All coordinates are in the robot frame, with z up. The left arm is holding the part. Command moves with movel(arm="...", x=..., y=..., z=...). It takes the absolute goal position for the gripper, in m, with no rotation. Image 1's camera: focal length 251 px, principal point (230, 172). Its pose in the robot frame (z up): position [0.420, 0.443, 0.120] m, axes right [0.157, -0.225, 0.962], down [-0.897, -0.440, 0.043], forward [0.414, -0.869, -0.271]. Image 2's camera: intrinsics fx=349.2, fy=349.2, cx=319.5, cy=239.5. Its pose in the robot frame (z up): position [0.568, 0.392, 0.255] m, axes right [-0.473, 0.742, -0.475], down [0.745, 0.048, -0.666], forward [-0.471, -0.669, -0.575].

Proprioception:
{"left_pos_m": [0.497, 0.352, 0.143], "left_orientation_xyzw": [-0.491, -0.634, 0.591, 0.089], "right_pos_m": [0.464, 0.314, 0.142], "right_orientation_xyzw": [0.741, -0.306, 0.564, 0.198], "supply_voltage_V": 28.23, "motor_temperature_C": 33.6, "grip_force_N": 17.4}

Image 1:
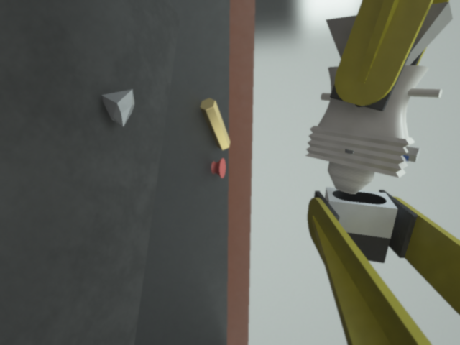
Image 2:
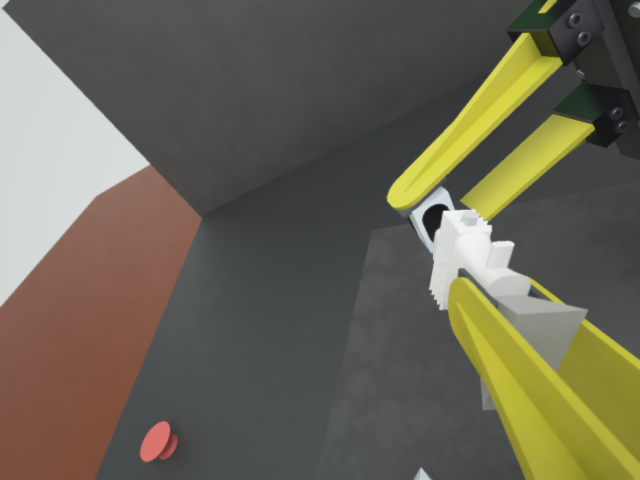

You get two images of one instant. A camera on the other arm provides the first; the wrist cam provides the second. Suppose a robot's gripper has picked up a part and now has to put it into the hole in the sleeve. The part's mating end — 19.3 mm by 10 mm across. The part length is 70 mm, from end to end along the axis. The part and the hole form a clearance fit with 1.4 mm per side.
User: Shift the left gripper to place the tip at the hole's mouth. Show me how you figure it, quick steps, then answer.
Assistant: Now at [0.497, 0.352, 0.143]
Move by [-0.003, 0.000, 0.005]
x: 0.497 - 0.003 = 0.494
y: 0.352 + 0.000 = 0.352
z: 0.143 + 0.005 = 0.148
=> movel(arm="left", x=0.494, y=0.352, z=0.148)
